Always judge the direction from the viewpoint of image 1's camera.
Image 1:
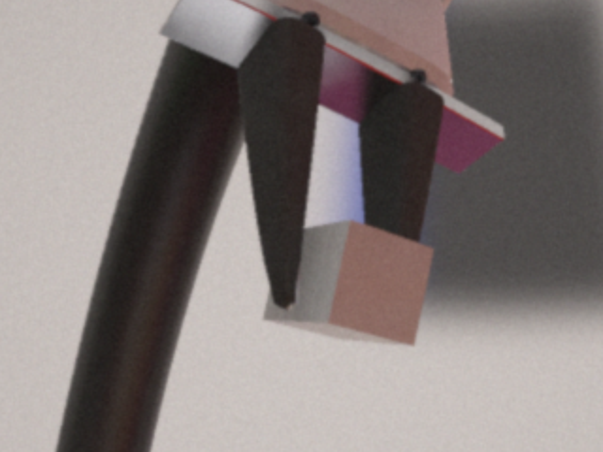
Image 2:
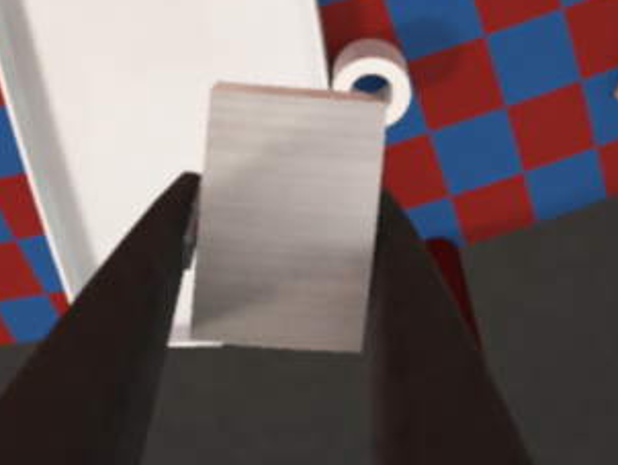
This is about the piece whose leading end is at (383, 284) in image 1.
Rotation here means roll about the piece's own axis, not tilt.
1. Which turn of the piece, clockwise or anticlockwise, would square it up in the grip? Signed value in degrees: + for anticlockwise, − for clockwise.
-3
